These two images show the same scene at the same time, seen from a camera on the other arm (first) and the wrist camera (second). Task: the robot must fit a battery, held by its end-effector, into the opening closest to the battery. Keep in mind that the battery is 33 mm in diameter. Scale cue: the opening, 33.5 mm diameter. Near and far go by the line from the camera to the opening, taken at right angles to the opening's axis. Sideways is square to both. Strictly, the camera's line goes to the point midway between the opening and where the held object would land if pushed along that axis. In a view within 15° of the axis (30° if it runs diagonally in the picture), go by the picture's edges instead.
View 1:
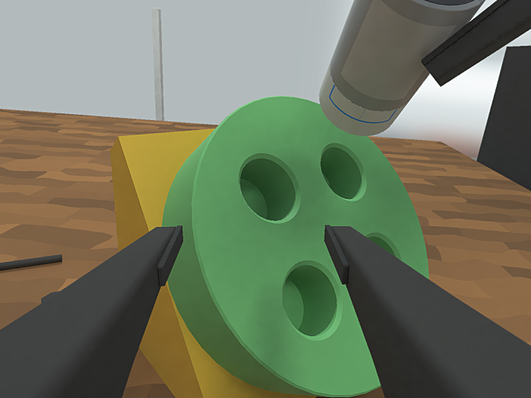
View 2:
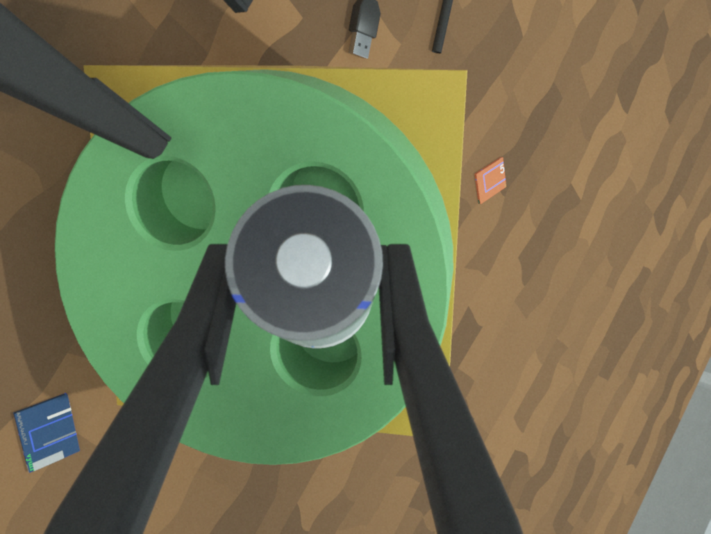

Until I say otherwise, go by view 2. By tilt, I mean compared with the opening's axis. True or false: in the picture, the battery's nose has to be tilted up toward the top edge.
True
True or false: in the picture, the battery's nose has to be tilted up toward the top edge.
True
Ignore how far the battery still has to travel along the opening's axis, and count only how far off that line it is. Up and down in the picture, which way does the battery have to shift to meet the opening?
Up
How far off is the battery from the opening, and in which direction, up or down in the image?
11.7 mm down
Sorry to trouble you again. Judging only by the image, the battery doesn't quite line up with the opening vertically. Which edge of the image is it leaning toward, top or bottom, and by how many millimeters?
Bottom, 11.7 mm
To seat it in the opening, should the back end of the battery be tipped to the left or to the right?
left
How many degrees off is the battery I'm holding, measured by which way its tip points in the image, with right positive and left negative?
-9°
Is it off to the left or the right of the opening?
right
